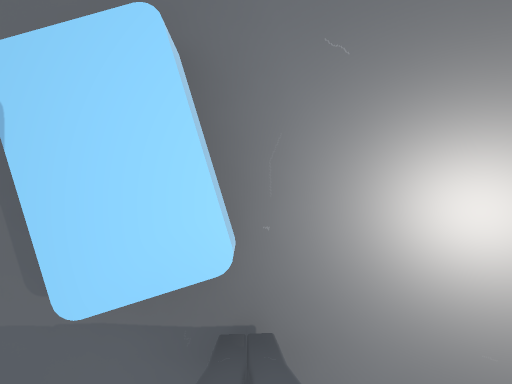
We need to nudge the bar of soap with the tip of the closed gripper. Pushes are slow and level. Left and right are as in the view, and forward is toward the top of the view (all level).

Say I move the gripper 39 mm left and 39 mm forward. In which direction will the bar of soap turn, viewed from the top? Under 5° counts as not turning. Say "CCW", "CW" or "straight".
CW
